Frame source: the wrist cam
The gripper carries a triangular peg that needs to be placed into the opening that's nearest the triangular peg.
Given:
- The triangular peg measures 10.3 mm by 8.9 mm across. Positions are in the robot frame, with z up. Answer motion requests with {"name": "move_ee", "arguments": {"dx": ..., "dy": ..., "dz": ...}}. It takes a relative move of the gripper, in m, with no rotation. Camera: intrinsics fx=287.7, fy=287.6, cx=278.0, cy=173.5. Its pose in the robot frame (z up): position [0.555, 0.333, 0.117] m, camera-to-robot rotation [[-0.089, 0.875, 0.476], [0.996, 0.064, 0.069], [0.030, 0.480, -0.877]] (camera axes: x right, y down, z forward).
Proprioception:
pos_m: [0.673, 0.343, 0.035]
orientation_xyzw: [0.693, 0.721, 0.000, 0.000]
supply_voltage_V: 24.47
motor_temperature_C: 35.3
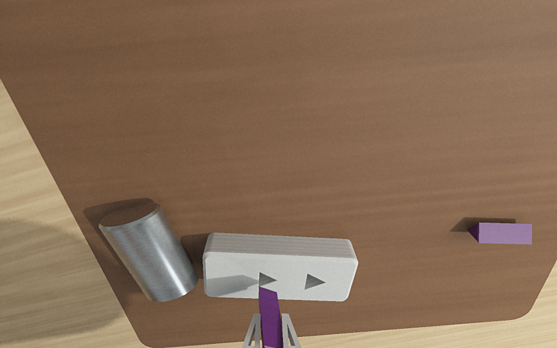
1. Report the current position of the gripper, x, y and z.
[0.673, 0.343, 0.035]
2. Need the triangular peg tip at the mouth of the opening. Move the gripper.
{"name": "move_ee", "arguments": {"dx": 0.000, "dy": 0.000, "dz": -0.007}}
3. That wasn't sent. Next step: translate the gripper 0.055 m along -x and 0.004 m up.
{"name": "move_ee", "arguments": {"dx": -0.055, "dy": 0.000, "dz": 0.004}}
